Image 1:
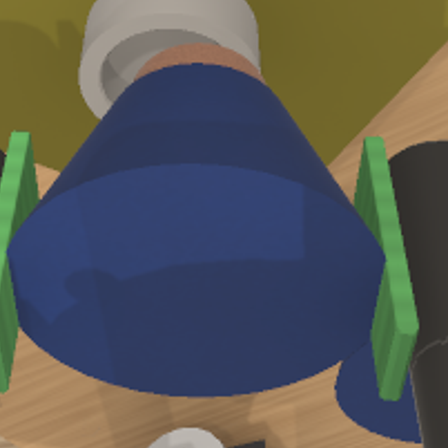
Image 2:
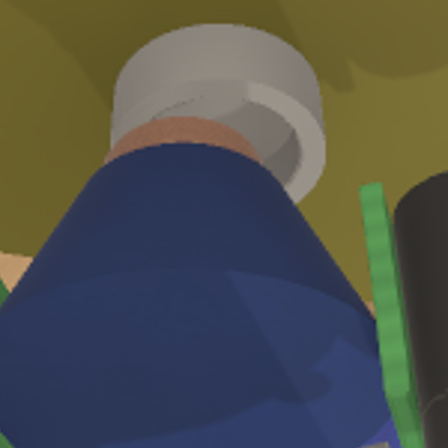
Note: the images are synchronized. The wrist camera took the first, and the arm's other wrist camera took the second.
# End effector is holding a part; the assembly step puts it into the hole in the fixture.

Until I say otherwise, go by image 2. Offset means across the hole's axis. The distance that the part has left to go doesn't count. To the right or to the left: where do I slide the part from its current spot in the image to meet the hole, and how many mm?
To the right, 3.5 mm

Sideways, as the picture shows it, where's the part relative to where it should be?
Too far left

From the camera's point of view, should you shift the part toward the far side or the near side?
The near side

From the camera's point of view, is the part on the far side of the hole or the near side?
The far side

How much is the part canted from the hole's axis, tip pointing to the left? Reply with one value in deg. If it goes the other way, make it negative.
1
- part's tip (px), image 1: (199, 91)
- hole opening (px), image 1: (169, 82)
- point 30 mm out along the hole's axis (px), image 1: (160, 312)
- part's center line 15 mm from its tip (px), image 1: (197, 193)
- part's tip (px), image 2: (183, 170)
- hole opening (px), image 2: (217, 158)
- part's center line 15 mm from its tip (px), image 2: (183, 290)
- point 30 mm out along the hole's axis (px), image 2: (221, 416)
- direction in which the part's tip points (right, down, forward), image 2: [0.00, -0.60, 0.80]
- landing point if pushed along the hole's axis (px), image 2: (183, 162)
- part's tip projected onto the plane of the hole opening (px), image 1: (199, 84)
